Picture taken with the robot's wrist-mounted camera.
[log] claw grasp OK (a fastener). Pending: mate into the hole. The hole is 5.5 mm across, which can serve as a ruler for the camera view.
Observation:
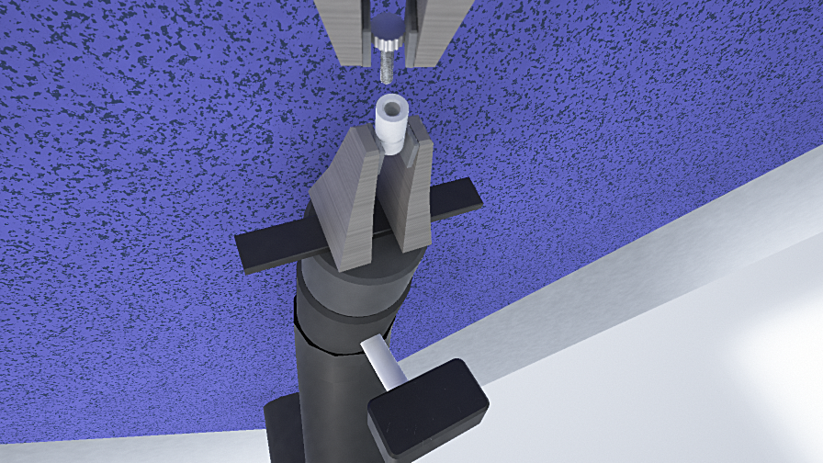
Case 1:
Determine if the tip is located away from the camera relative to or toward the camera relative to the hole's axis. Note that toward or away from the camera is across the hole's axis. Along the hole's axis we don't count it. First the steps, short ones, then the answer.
Tip at [386, 78], hole at [392, 107]
Gap along the axis ≈ 10.5 mm
Pushed straight in, it lands at [385, 98]
Its miss has a component of 8.0 px away from the camera
Scale that way ≈ 2.62 px/mm
Offset = 8.0 / 2.62 = 3.1 mm
Answer: away
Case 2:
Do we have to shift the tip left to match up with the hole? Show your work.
Tip at [386, 78], hole at [392, 107]
Gap along the axis ≈ 10.5 mm
Pushed straight in, it lands at [385, 98]
Its miss has a component of 7.9 px left
Scale that way ≈ 3.05 px/mm
Offset = 7.9 / 3.05 = 2.6 mm
Answer: no
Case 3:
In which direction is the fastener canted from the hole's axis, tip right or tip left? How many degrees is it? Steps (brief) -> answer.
Tip at [386, 78]
20 mm back along its center line: [387, 31]
If it were straight, that would be at [389, 31]
The difference has a component of 1.9 px left
At about 3.77 px/mm, that's 1.9 / 3.77 = 0.5 mm
Its tail end leans asin(0.5 / 20) = 1° that way, so its tip points right
Answer: right, 1°
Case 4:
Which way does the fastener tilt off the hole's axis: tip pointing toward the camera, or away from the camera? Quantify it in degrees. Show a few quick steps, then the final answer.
If it were straight, the fastener would be seen about 37° from end-on
It's seen about 37° from end-on
Its tail end leans 37 - 37 = 0°
Answer: 0°
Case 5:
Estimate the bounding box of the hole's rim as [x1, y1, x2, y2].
[384, 100, 400, 114]
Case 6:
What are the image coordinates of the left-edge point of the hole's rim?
[384, 106]
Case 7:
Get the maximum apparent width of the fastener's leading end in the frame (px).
13 px
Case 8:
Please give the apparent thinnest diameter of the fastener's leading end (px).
11 px
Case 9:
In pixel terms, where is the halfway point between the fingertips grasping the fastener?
[387, 46]
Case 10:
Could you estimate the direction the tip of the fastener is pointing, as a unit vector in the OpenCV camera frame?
[-0.07, 0.31, 0.95]
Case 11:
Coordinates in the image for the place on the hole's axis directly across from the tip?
[394, 88]
